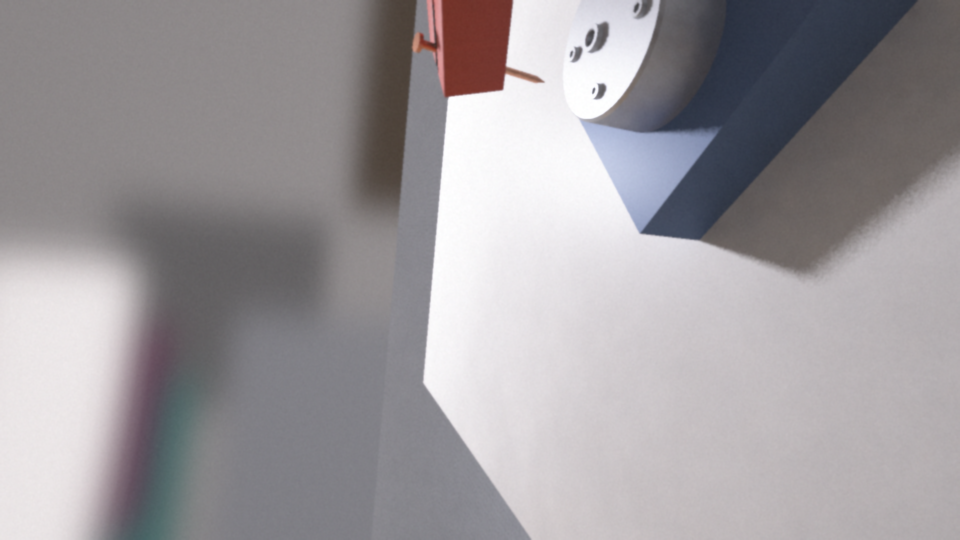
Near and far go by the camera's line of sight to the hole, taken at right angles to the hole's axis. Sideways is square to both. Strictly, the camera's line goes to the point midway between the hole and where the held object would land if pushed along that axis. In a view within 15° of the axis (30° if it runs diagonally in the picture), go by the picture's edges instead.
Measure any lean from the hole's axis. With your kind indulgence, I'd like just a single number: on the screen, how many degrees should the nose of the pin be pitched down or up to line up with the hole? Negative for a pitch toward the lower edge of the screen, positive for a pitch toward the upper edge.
+4°
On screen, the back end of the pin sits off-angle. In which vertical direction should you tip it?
Down
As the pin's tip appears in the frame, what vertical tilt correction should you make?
Tip tilted up
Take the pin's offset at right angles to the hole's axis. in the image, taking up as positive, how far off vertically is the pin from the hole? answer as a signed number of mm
-13 mm
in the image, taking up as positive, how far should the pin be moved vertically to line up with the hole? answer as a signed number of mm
+13 mm
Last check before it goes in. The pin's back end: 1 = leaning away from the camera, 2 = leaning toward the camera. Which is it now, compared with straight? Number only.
2
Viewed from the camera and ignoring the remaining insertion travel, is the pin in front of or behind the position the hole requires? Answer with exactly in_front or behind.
in_front
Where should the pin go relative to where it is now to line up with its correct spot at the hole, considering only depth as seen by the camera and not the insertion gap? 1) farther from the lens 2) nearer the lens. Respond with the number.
1
